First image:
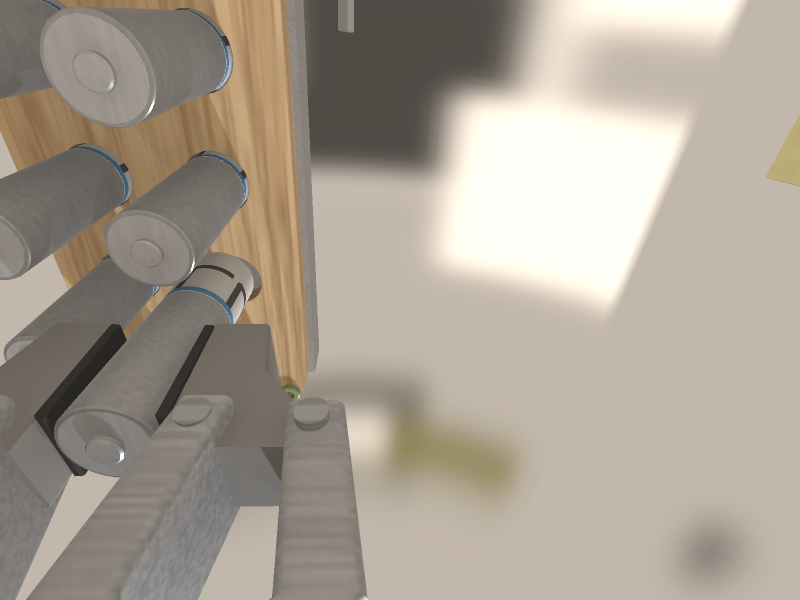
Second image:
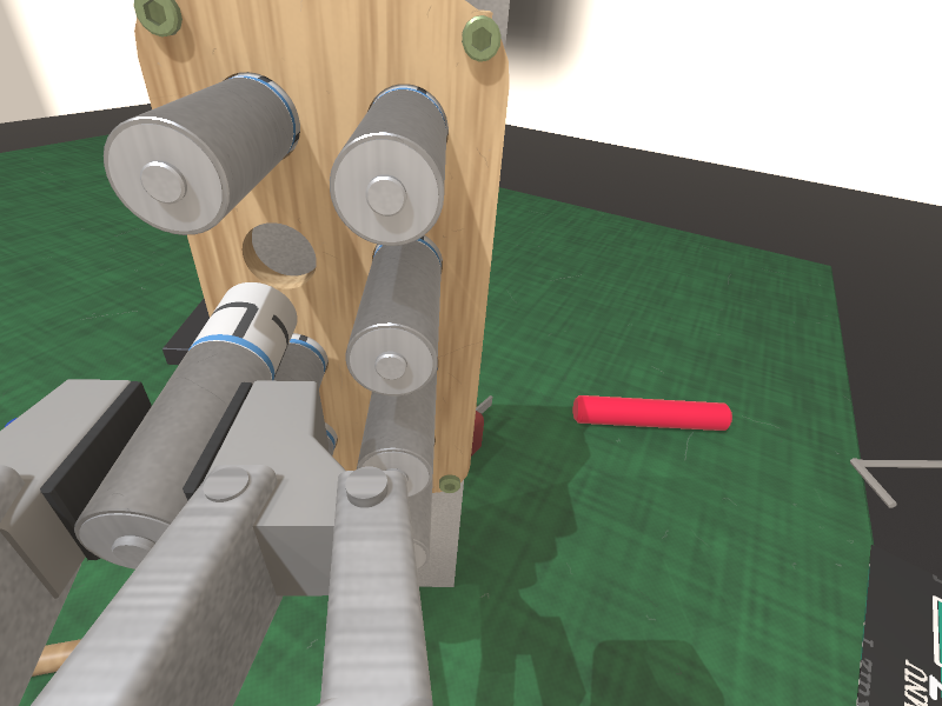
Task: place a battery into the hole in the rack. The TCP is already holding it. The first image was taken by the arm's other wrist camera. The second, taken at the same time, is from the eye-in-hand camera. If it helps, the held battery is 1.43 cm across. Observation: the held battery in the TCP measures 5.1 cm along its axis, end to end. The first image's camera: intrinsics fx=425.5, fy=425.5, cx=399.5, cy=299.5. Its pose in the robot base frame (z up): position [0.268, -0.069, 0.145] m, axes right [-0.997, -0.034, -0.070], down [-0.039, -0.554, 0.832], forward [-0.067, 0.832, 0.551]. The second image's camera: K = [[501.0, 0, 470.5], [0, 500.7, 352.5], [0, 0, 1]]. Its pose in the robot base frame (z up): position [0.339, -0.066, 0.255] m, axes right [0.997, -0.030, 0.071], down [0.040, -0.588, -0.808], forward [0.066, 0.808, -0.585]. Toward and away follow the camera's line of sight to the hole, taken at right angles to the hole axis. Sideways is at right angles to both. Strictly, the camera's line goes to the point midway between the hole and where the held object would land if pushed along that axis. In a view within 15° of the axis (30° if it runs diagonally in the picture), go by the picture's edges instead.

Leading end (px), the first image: (223, 278)
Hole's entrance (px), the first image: (233, 280)
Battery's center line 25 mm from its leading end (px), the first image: (181, 340)
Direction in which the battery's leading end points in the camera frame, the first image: [-0.04, -0.51, 0.86]
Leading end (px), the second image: (261, 312)
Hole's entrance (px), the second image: (279, 257)
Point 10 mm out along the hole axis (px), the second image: (265, 279)
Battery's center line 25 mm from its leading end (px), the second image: (214, 400)
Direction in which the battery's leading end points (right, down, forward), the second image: [-0.03, -0.63, 0.77]
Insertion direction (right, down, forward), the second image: [-0.03, -0.59, 0.81]
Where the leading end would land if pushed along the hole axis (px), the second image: (276, 286)
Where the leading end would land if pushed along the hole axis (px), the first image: (236, 257)
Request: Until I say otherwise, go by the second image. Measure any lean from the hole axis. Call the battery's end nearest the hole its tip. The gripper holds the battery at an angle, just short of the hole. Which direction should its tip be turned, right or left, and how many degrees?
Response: Right, 2 degrees
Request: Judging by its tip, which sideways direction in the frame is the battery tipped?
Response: Left
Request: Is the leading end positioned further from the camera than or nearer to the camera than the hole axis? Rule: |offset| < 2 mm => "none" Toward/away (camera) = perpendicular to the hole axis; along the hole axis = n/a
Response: Further
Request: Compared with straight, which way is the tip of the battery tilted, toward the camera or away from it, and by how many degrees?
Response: Toward the camera, 3°
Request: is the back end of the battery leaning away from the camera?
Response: yes
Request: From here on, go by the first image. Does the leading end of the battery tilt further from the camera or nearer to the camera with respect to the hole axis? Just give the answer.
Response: Further
